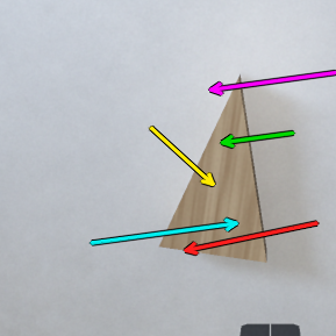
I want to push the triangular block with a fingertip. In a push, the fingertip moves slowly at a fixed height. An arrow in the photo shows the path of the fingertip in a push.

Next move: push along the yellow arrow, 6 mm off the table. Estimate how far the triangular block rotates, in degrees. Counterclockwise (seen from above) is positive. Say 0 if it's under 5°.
0
